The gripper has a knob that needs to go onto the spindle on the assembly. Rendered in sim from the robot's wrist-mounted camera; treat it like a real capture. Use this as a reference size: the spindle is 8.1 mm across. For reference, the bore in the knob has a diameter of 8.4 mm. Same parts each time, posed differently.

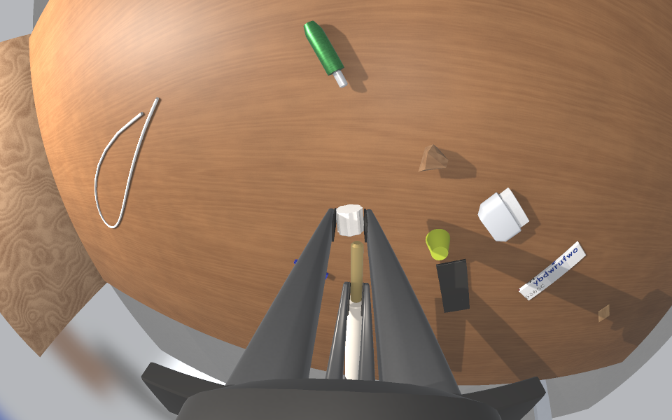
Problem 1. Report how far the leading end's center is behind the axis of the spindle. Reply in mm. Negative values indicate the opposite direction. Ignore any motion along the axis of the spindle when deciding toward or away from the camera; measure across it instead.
-2.8

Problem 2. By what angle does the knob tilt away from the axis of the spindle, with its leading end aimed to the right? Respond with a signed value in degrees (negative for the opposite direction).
5.6
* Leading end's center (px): (351, 231)

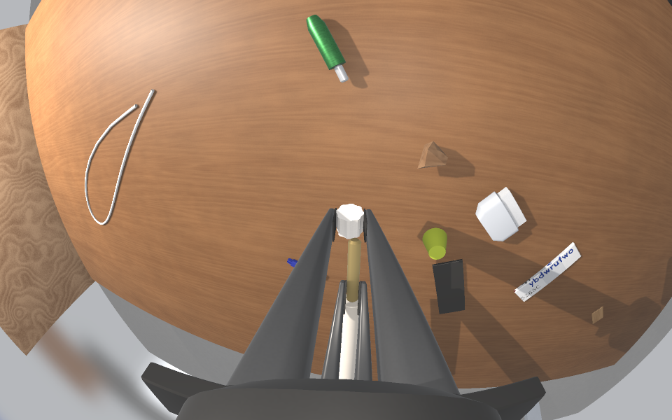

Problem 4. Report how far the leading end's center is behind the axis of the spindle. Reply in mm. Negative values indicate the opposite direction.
2.7

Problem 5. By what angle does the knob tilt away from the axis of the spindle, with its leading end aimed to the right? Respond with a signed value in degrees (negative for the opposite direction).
0.5
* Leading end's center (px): (349, 230)

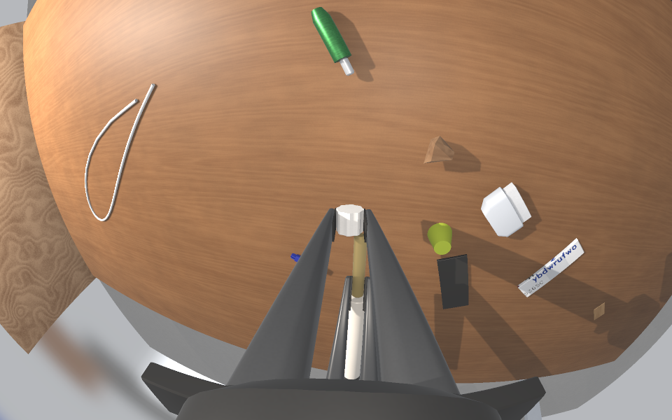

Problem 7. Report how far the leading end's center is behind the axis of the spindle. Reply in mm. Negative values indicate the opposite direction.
0.2

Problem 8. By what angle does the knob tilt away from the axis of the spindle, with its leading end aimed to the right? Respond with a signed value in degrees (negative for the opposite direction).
0.3
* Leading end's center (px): (349, 231)

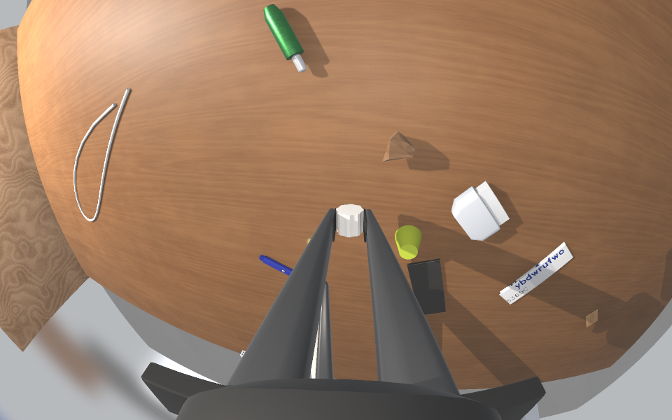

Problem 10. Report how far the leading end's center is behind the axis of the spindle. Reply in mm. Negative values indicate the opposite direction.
7.6

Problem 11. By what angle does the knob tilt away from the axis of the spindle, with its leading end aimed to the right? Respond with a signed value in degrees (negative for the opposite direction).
2.4
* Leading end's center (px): (350, 230)

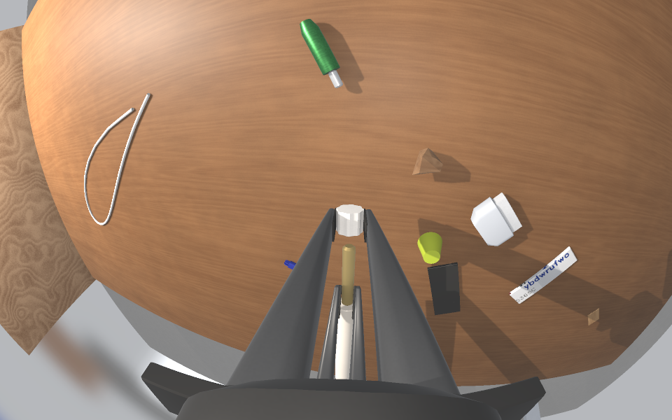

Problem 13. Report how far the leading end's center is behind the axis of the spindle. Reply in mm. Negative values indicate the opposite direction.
0.0

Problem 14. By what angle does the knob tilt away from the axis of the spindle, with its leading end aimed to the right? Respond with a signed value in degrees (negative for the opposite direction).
0.0
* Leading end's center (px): (349, 231)

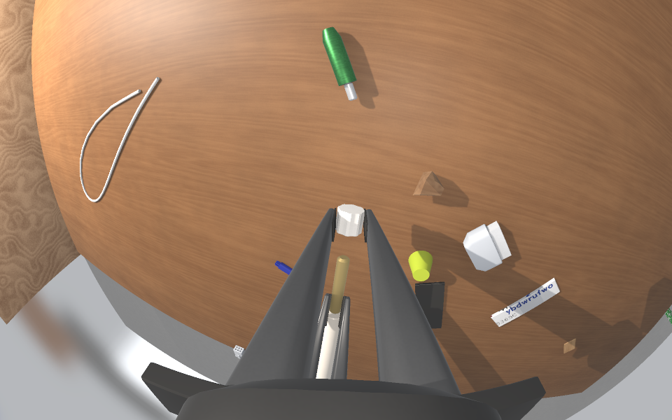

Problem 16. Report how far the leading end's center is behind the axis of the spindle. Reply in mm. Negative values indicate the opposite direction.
0.1

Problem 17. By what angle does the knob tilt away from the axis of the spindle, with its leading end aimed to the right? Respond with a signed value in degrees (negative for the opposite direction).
0.0
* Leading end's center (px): (348, 230)

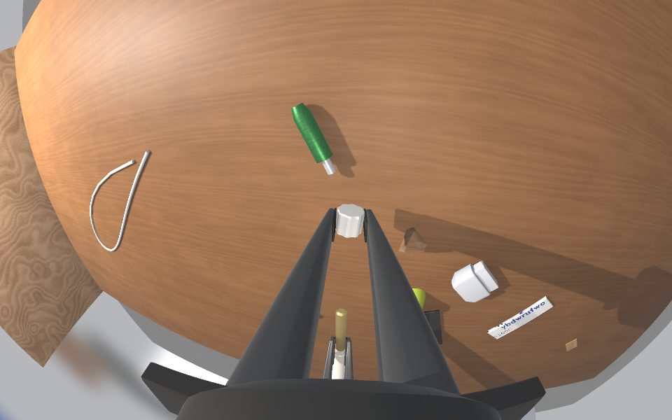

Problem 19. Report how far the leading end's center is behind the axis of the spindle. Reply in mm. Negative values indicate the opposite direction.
2.2

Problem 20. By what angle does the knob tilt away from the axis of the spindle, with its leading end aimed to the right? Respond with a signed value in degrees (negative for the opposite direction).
-6.6
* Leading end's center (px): (348, 230)

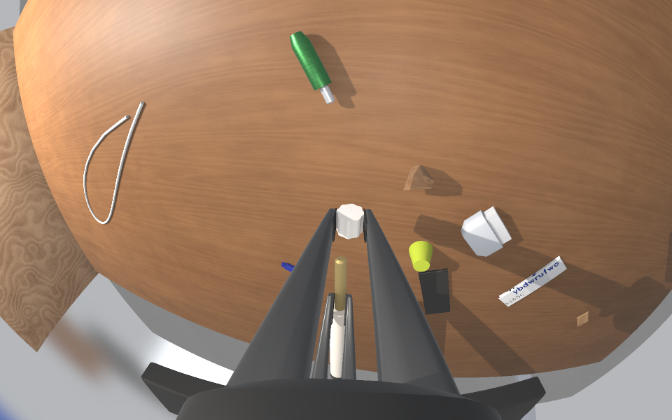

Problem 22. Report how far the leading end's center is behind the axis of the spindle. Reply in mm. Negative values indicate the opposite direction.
0.7

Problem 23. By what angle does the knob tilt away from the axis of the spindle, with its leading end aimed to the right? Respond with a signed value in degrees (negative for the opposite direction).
-0.6
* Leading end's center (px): (349, 230)
